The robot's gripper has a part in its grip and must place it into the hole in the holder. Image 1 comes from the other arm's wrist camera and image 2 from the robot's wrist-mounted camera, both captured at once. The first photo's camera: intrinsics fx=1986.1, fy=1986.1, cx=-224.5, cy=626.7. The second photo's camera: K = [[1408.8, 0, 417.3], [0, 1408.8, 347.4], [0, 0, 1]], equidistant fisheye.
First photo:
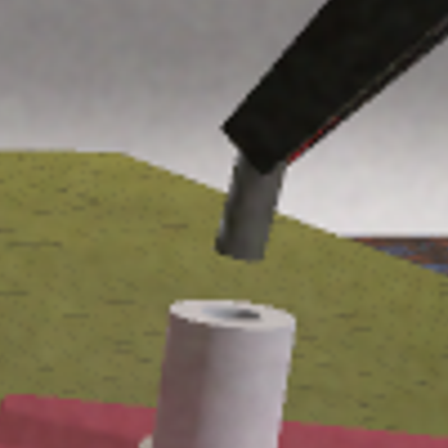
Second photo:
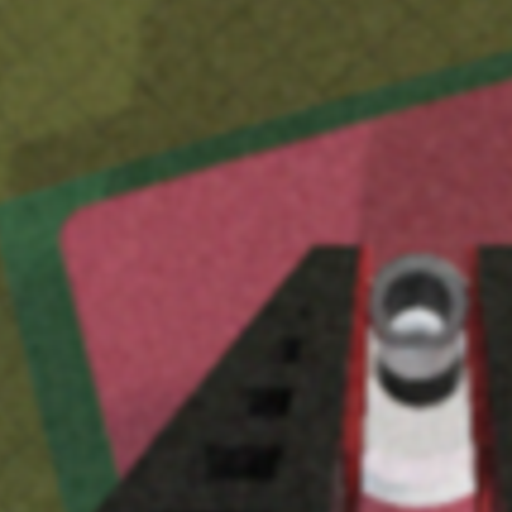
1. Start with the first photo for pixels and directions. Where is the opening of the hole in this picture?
[232, 313]
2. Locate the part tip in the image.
[237, 254]
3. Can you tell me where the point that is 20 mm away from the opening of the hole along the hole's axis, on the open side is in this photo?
[250, 187]
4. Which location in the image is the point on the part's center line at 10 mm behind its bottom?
[253, 192]
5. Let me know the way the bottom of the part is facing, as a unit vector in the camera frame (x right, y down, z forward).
[-0.15, 0.90, 0.41]
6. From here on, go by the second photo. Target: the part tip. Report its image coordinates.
[417, 337]
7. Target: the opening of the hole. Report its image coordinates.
[418, 362]
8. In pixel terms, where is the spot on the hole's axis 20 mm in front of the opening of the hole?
[417, 317]
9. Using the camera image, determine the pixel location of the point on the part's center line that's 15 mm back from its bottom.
[417, 318]
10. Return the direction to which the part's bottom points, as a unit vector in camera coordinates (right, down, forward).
[0.00, 0.10, 0.99]
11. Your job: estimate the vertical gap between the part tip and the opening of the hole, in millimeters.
9.5
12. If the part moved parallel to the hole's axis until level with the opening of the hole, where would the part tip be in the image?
[418, 357]
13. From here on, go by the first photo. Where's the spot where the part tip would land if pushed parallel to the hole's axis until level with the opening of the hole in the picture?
[229, 313]
